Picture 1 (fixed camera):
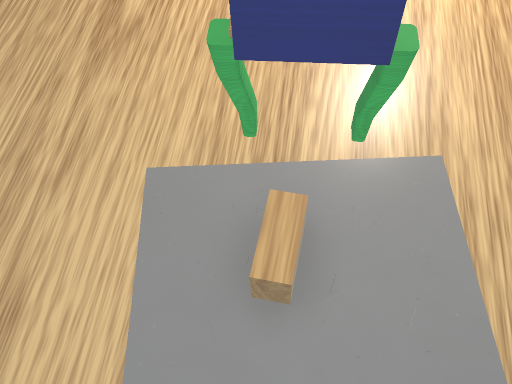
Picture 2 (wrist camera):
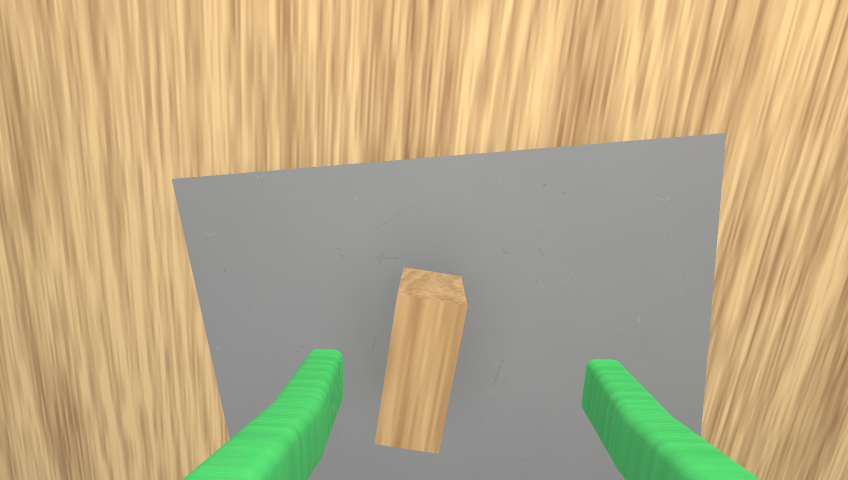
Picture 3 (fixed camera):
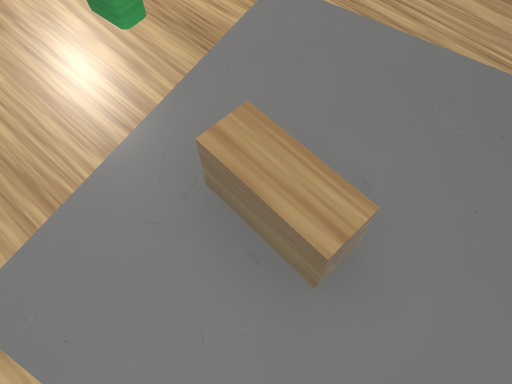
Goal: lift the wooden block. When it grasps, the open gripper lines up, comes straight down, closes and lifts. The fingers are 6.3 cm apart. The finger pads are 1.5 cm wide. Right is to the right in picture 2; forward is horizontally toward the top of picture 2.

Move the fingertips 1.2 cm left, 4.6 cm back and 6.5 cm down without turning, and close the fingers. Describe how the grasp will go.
The fingers miss it, and close on air.

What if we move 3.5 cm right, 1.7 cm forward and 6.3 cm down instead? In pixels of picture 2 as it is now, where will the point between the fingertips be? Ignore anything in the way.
(542, 254)
